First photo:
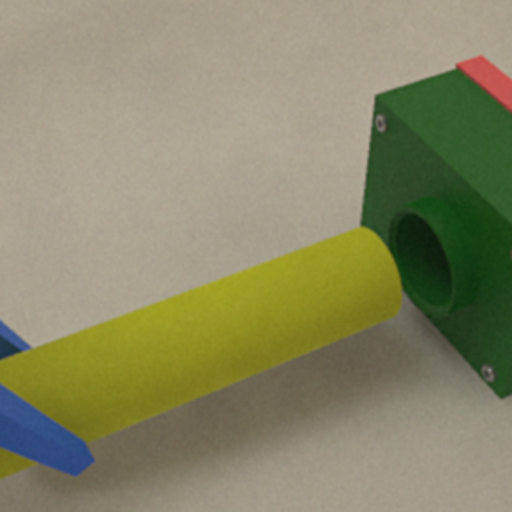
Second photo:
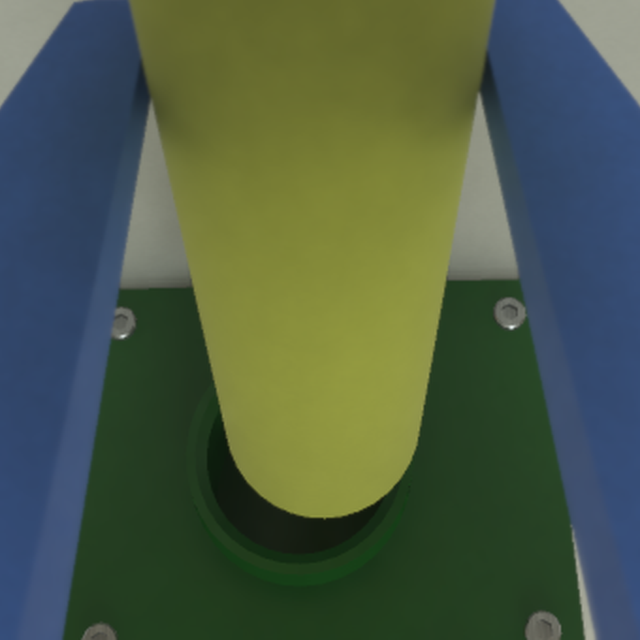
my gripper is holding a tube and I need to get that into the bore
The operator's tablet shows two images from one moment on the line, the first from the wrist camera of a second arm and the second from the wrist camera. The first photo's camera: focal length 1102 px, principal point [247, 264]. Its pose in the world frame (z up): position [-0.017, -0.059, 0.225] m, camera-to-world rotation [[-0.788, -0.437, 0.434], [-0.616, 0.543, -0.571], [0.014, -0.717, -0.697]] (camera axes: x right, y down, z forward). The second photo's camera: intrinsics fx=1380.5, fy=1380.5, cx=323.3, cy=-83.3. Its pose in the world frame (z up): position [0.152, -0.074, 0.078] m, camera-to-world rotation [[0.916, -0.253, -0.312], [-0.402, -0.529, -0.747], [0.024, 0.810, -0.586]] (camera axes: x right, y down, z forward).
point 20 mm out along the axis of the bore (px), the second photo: [296, 406]
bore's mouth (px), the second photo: [299, 450]
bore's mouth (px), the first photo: [419, 262]
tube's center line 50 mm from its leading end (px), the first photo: [200, 340]
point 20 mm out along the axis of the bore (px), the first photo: [353, 287]
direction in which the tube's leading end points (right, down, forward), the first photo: [0.88, -0.33, 0.35]
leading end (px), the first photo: [374, 272]
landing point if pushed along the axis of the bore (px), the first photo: [411, 258]
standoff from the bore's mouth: 11.6 mm
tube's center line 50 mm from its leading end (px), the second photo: [319, 265]
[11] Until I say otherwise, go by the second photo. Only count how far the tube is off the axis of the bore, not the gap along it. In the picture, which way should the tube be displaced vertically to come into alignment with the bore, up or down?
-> Down
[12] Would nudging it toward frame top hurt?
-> Yes
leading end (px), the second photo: [322, 414]
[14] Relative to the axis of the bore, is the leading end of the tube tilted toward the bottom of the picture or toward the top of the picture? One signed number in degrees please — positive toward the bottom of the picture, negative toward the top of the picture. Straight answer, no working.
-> 0
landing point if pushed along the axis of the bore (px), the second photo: [323, 439]
